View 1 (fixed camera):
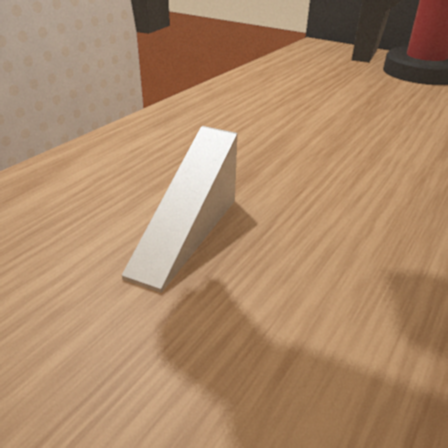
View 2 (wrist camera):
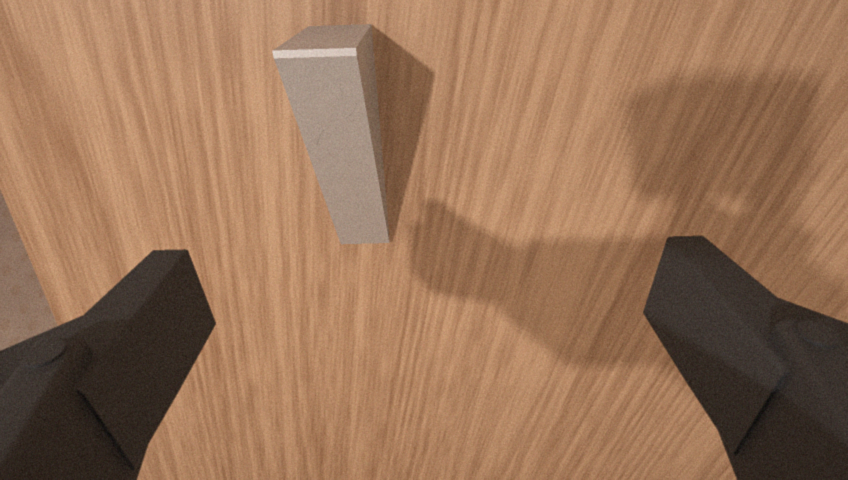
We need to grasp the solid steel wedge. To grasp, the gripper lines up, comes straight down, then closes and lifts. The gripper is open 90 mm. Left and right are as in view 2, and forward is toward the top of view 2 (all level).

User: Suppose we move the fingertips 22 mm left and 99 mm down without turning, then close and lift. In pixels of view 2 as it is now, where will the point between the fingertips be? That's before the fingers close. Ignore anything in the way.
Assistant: (366, 122)

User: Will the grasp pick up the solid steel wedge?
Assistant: Yes

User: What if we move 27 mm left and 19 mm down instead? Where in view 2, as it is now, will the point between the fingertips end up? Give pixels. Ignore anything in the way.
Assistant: (312, 234)
